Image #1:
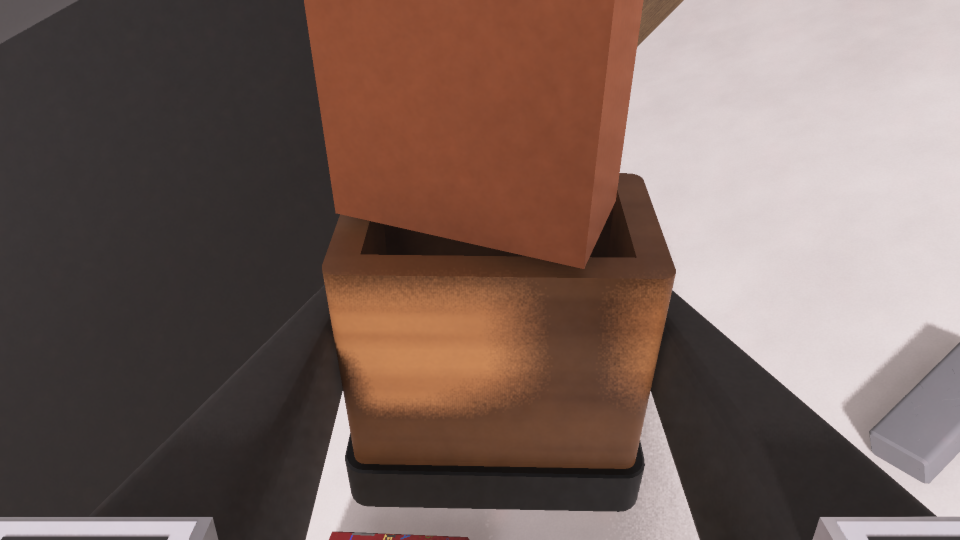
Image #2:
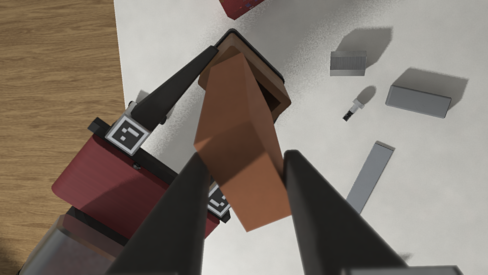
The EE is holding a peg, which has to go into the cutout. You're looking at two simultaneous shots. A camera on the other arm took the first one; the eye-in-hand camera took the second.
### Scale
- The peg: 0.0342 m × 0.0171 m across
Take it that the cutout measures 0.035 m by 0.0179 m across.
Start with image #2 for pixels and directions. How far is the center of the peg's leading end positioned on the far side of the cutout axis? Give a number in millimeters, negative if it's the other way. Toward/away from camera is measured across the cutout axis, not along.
-2
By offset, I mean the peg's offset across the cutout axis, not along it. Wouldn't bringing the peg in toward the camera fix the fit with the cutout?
No
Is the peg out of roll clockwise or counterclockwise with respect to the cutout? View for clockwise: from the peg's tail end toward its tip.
Clockwise
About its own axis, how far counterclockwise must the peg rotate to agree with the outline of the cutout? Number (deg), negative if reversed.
21
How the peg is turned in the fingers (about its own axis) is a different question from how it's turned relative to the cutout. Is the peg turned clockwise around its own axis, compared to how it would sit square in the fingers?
No
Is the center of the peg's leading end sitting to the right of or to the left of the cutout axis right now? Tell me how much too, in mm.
Left, 2 mm
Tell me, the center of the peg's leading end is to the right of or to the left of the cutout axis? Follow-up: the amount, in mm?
Left, 2 mm
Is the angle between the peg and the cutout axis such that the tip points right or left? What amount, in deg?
0°
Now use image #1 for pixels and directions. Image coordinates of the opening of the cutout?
(497, 218)
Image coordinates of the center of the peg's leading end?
(477, 206)
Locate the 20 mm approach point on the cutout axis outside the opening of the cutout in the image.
(500, 76)
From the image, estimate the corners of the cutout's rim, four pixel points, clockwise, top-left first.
(379, 185), (616, 187), (636, 257), (360, 254)
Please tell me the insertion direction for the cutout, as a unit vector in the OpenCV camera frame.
[0.00, 0.80, 0.60]
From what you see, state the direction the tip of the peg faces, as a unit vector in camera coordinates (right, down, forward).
[0.00, 0.80, 0.60]
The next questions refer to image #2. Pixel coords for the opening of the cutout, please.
(245, 92)
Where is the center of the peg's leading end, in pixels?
(241, 90)
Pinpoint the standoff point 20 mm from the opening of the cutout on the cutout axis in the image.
(246, 106)
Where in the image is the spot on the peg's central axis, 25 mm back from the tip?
(242, 107)
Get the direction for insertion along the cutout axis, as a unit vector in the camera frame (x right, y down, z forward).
[-0.02, -0.44, 0.90]
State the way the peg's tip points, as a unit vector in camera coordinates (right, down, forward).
[-0.02, -0.44, 0.90]
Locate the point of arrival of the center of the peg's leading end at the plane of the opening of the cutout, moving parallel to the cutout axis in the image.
(241, 89)
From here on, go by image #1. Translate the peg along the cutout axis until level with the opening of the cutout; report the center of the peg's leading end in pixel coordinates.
(477, 217)
